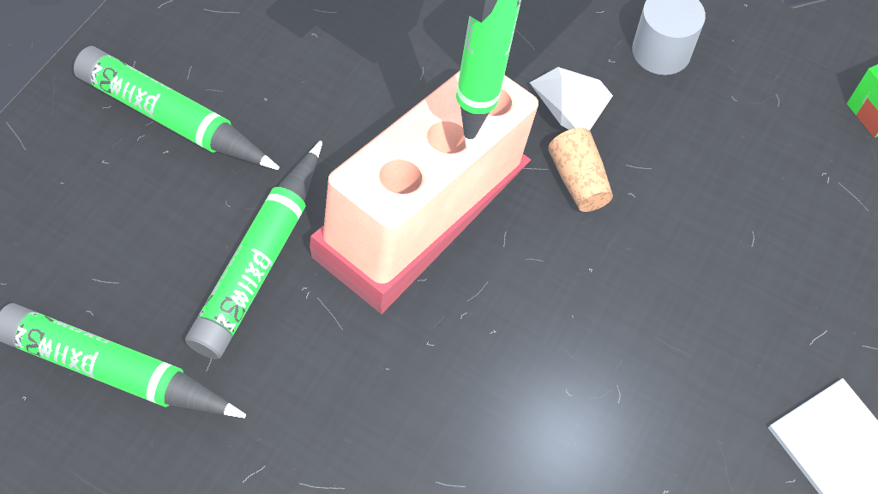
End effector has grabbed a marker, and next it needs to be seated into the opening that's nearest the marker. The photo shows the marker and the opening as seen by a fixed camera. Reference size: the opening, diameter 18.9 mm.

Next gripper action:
Tilt the marker's rear end 5° away from the viewer, pivoting on its leading end. Shift the marker 9.5 mm to the left and 5.3 mm away from the viewer. Then guide it straight in.

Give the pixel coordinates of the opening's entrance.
(448, 135)

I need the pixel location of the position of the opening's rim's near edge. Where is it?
(444, 151)

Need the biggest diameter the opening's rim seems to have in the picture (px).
42 px

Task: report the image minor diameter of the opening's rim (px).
31 px

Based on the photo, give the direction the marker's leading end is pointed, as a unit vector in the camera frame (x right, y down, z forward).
[-0.09, 0.51, 0.86]

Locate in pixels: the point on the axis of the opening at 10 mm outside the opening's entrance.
(451, 121)

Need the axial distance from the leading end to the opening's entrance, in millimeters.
2.2 mm

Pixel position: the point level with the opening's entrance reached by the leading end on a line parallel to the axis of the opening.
(466, 149)
